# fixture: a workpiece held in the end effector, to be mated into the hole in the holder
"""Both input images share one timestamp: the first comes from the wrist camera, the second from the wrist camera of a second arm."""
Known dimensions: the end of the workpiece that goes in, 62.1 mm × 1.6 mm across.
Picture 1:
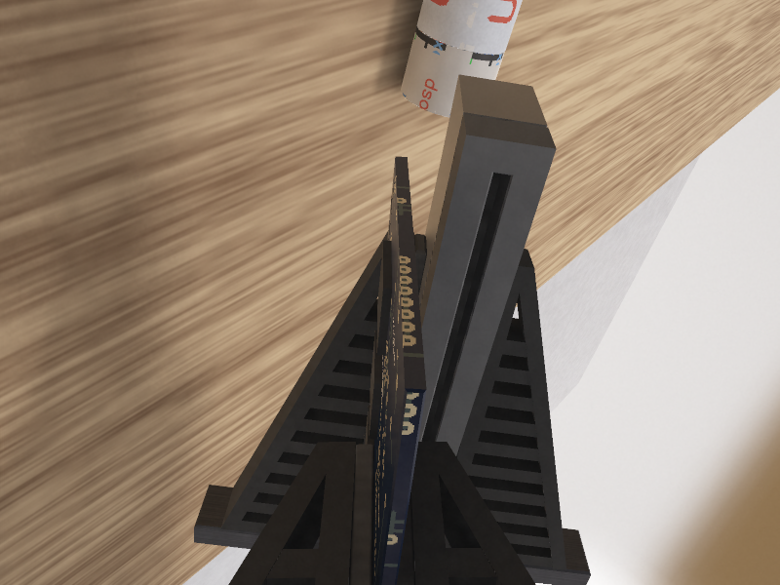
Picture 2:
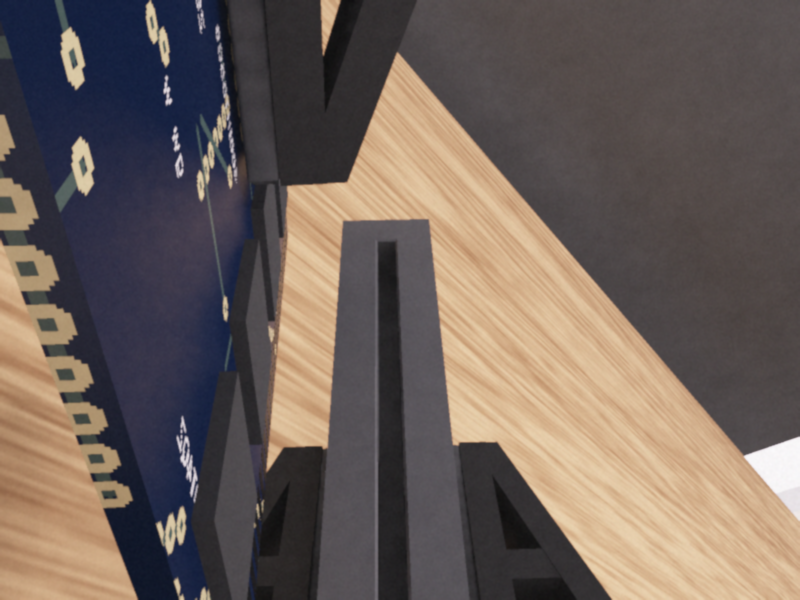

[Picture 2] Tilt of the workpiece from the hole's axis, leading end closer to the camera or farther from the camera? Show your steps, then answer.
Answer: If it were straight, the workpiece would be seen about 41° from end-on
It's seen about 45° from end-on
Its tail end leans 45 - 41 = 4° farther from the camera, so its leading end points closer to the camera
Answer: closer
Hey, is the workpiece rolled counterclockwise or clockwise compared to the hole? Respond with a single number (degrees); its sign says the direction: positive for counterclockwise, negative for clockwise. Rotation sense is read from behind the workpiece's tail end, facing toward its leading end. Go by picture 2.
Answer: 3
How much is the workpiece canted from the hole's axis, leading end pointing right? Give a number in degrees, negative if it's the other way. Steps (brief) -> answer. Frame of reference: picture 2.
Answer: Leading end at (264, 404)
30 mm back along its center line: (225, 95)
If it were straight, that would be at (200, 108)
The difference has a component of 23.1 px right
At about 15.17 px/mm, that's 23.1 / 15.17 = 1.5 mm
Its tail end leans asin(1.5 / 30) = 3° that way, so its leading end points left
Answer: -3
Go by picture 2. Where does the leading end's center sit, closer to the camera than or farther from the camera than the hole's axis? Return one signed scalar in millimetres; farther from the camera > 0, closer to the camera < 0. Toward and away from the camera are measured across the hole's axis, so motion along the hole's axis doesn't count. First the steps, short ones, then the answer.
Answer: Picture 2: leading end at (264, 404), hole at (390, 429)
Picture 1: leading end at (382, 342), hole at (454, 346)
Let g be the gap along the axis, d the offset away from picture 2's camera, and s the offset to the right in picture 2
s ≈ -11.6 mm
In picture 2 it looks 2.7 mm out along the axis: 0.62 g + 0.78 d + 0.11 s = 2.7
In picture 1 it looks -1.2 mm out along the axis: 0.67 g - 0.74 d + 0.07 s = -1.2
Solving: g = 2.7 mm, d = 3.0 mm
Answer: 3.0
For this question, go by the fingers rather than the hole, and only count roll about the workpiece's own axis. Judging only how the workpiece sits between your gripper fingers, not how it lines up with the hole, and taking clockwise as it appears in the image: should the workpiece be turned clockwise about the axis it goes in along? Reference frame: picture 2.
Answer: No
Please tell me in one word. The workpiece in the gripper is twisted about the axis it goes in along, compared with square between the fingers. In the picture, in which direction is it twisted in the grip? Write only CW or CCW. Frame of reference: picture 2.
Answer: CW
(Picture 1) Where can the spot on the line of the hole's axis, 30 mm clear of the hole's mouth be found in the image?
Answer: (463, 504)
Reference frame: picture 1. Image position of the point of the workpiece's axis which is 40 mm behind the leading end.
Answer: (382, 571)
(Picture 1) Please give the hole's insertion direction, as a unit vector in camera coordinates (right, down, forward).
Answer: [0.04, -0.60, 0.80]
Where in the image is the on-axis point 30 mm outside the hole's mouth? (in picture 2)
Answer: (382, 152)
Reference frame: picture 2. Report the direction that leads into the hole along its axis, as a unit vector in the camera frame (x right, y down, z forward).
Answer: [0.01, 0.75, 0.66]
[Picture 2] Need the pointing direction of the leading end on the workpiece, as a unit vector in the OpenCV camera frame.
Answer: [-0.03, 0.80, 0.59]
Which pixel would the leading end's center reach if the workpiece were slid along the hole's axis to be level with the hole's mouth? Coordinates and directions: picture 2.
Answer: (268, 423)
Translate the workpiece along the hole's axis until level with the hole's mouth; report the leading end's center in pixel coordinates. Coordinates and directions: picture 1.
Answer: (383, 330)
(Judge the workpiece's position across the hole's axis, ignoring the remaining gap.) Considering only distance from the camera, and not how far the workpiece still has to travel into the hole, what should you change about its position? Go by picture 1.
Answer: Move it farther from the camera
